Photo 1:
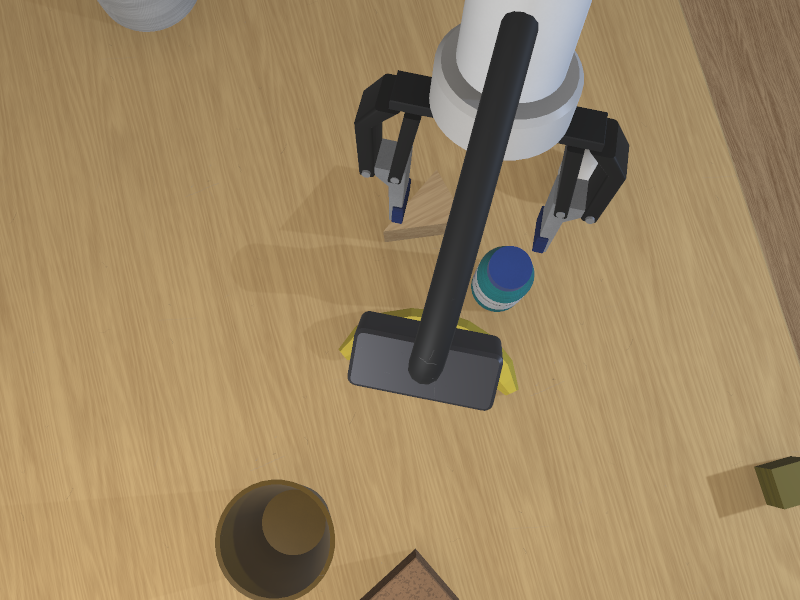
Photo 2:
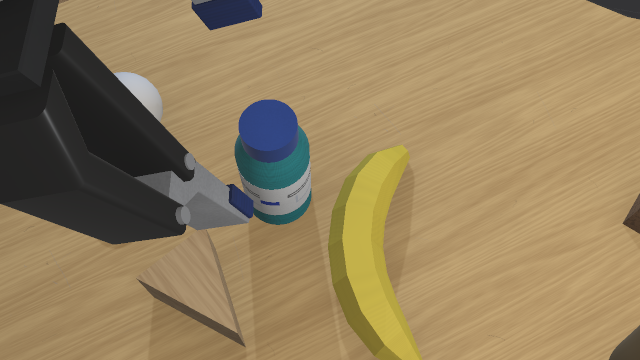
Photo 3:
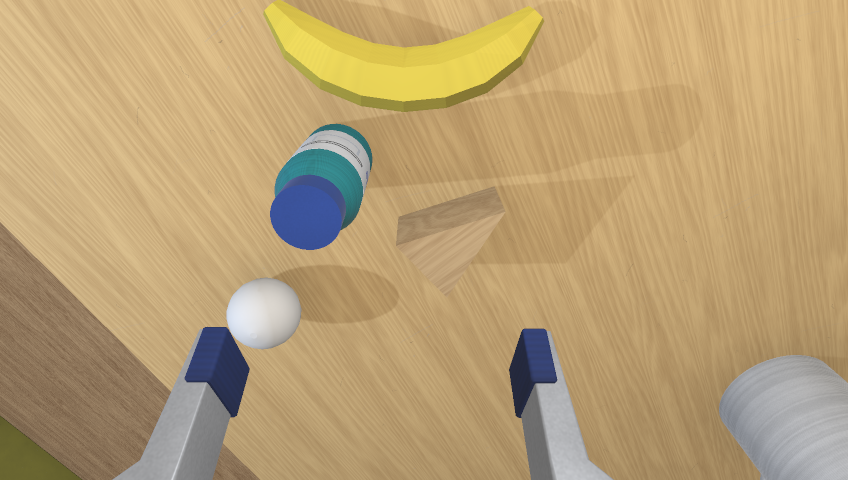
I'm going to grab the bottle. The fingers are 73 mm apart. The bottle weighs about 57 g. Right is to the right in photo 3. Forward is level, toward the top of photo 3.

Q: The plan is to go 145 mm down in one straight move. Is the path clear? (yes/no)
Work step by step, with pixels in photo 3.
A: Path of the gripper's tip: (378, 349) to (398, 174)
Height above the table: 151 mm to 6 mm
After 67 mm, a finger hits the bottle at (300, 248).
Answer: no
